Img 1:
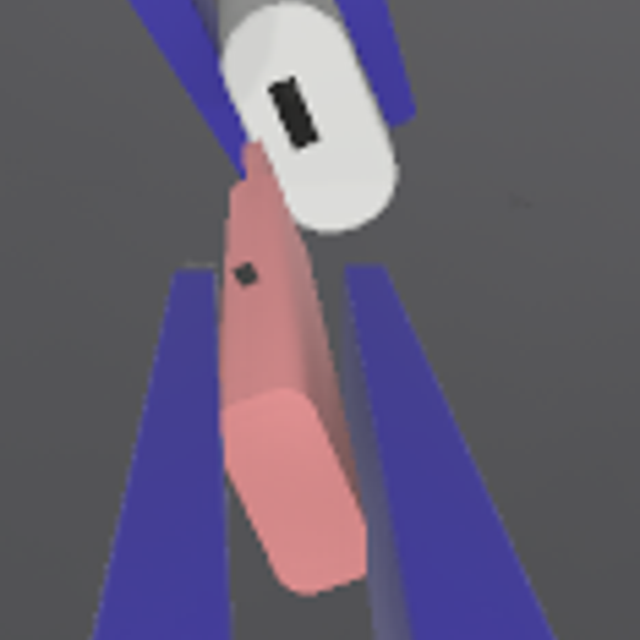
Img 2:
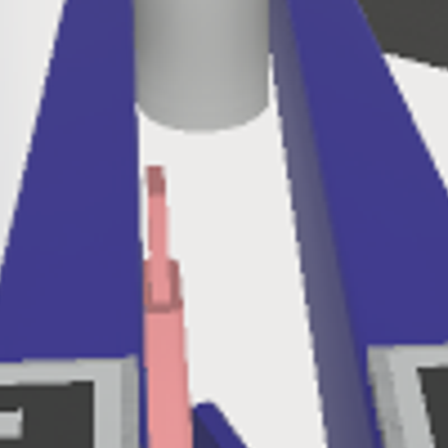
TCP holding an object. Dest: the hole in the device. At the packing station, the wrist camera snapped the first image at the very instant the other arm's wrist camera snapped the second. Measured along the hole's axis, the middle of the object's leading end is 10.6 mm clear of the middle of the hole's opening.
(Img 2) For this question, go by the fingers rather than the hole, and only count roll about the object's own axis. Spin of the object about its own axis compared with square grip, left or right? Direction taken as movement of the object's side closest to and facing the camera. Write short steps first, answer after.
Across its leading end, its midline runs from (147, 181) to (165, 180)
Square in the fingers, that would run from (147, 182) to (164, 178)
So it's rolled about 20° left
So: Left
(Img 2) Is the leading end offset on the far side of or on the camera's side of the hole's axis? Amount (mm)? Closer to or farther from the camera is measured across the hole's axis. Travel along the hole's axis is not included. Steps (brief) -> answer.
Img 2: leading end at (156, 180), hole at (188, 81)
Img 1: leading end at (264, 170), hole at (293, 114)
Let g be the gap along the axis, d the offset away from img 2's camera, and s the offset to the right in img 2
s ≈ -3.4 mm
In img 2 it looks 9.7 mm out along the axis: 0.9 g - 0.44 d - 0.01 s = 9.7
In img 1 it looks 4.7 mm out along the axis: 0.39 g + 0.88 d - 0.25 s = 4.7
Solving: g = 10.6 mm, d = -0.3 mm
So: Camera's side, 0.3 mm
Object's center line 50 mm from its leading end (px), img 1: (291, 457)
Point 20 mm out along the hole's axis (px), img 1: (305, 203)
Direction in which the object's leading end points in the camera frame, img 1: [-0.04, -0.52, 0.85]
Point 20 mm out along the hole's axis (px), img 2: (192, 260)
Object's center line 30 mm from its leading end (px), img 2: (164, 431)
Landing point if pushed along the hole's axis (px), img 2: (152, 83)
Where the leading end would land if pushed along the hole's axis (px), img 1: (259, 124)
